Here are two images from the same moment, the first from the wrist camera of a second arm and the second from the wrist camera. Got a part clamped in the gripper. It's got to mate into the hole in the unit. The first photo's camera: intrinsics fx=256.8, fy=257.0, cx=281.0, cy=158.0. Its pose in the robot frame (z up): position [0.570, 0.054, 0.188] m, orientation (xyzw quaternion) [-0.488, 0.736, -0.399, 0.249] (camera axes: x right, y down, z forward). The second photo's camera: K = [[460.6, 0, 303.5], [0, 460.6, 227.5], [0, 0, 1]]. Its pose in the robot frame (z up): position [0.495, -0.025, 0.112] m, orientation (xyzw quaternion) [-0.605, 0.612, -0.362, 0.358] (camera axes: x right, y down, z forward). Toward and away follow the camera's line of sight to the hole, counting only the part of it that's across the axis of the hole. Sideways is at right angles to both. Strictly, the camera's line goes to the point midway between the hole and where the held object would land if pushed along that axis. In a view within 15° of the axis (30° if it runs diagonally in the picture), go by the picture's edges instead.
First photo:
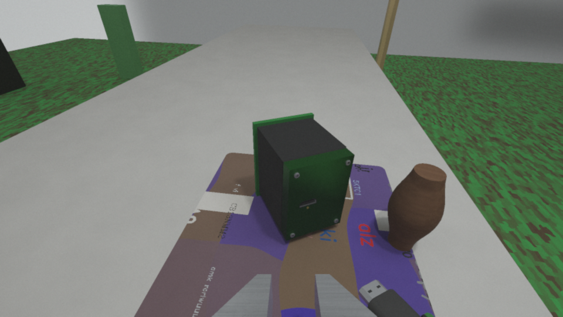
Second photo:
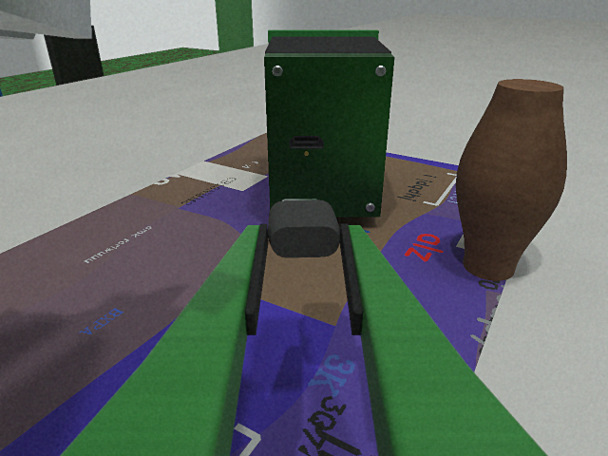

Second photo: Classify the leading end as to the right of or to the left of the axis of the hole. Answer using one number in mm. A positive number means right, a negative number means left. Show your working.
Leading end at x=300, y=205, hole at x=306, y=142
Gap along the axis ≈ 75.1 mm
Pushed straight in, it lands at x=301, y=132
Its miss has a component of 5.3 px left
Scale that way ≈ 2.21 px/mm
Offset = 5.3 / 2.21 = 2.4 mm
Answer: -2.4

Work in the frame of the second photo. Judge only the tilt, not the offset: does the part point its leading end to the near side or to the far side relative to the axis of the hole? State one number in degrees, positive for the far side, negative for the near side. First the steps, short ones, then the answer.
If it were straight, the part would be seen about 26° from end-on
It's seen about 17° from end-on
Its rear end leans 26 - 17 = 9° to the near side, so its leading end points to the far side
Answer: 9

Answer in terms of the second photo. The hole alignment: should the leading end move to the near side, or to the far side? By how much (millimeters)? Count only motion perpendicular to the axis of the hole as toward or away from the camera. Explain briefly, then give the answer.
The second photo: leading end at x=300, y=205, hole at x=306, y=142
The first photo: leading end at x=368, y=285, hole at x=308, y=202
Let g be the gap along the axis, d the offset away from the second photo's camera, and s the offset to the right in the second photo
s ≈ -2.4 mm
In the second photo it looks 19.1 mm out along the axis: 0.31 g + 0.95 d + 0.02 s = 19.1
In the first photo it looks 55.9 mm out along the axis: 0.79 g + 0.54 d + 0.3 s = 55.9
Solving: g = 74.5 mm, d = -4.2 mm
Answer: 4.2 mm to the far side
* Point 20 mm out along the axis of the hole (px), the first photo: x=320, y=220
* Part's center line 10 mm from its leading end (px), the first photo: x=381, y=300
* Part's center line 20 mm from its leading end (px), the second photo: x=303, y=227
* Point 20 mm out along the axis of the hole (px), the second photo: x=306, y=157
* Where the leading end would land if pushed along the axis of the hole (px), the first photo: x=305, y=199

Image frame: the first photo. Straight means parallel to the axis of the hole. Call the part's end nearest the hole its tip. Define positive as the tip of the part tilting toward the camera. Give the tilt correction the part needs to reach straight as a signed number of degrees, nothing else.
7
